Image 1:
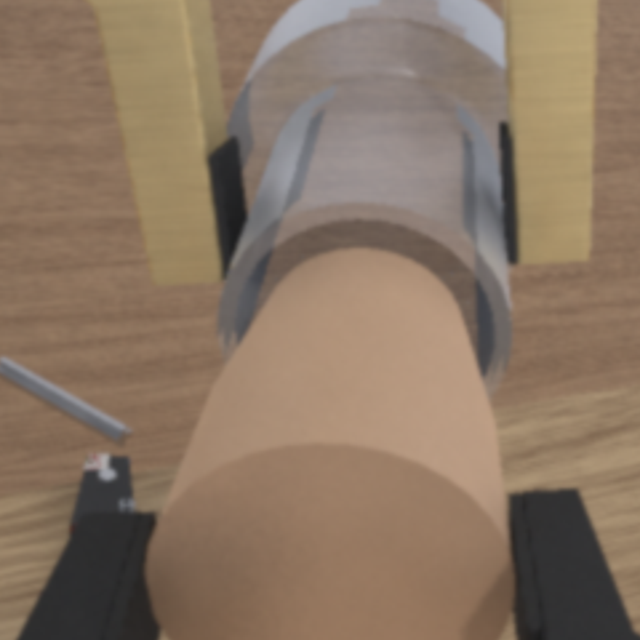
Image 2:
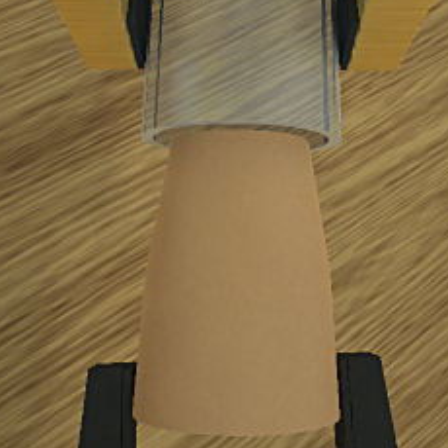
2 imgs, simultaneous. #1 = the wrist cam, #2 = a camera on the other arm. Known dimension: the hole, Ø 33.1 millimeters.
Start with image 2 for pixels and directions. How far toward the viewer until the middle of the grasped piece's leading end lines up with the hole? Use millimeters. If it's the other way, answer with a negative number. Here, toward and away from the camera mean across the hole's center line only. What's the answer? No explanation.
0.1
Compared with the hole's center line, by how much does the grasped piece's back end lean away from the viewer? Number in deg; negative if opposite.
0
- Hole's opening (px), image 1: [365, 337]
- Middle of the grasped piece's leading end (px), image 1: [363, 338]
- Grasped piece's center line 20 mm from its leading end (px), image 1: [352, 431]
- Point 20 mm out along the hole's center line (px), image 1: [353, 428]
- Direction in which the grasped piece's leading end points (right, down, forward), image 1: [-0.03, -0.53, 0.85]
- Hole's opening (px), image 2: [240, 140]
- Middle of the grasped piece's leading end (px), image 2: [239, 142]
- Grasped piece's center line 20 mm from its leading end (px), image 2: [238, 253]
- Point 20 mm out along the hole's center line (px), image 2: [239, 252]
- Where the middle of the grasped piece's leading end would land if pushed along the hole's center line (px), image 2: [239, 140]
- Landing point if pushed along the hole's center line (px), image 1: [364, 337]
